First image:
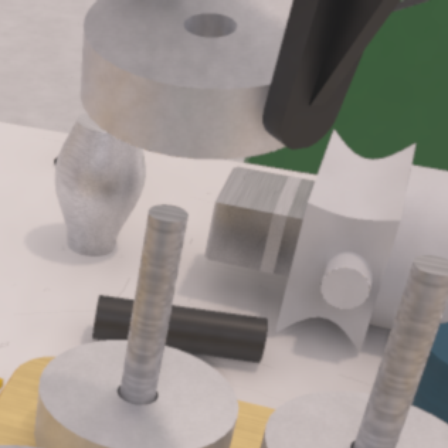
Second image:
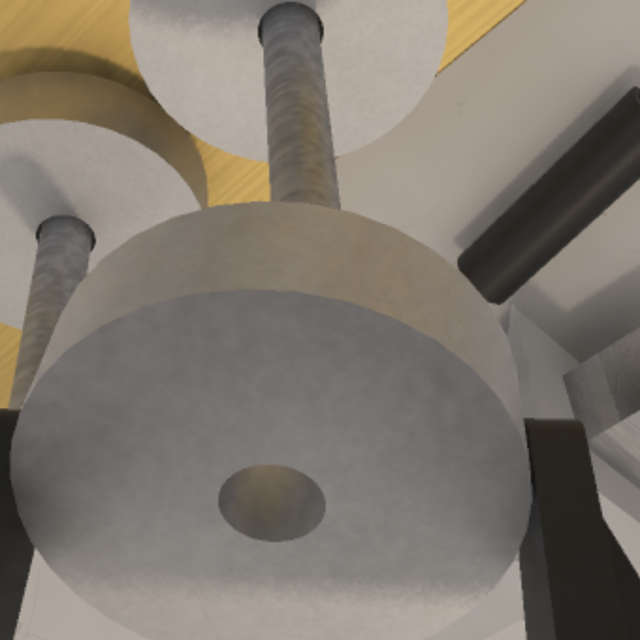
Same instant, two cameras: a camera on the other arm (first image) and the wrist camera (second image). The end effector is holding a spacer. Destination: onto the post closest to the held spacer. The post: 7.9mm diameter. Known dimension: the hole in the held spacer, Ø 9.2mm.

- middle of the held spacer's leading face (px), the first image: (201, 94)
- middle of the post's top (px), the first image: (168, 213)
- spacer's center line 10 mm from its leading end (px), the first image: (207, 43)
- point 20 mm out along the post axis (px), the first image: (184, 116)
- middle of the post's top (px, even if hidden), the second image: (307, 232)
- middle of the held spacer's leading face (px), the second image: (284, 403)
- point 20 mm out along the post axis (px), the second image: (318, 359)
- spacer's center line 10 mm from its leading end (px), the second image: (275, 476)
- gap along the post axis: 25.6 mm
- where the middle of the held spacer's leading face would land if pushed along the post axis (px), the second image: (275, 233)
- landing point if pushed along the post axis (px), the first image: (178, 220)
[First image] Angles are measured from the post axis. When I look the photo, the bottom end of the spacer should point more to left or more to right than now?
left
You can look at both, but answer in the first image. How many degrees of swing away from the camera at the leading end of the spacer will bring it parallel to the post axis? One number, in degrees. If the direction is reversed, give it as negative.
-10
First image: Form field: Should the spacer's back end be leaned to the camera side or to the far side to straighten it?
The back end should be leaned 10° to the far side.
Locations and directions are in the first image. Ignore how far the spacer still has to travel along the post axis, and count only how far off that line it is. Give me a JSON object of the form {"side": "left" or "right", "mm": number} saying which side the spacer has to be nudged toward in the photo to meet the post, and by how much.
{"side": "left", "mm": 2.2}
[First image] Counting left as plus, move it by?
2.2 mm
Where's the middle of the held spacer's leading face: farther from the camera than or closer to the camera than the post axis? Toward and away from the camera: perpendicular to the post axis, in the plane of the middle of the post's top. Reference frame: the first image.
closer
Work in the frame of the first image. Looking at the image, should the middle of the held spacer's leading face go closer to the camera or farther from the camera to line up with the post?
farther
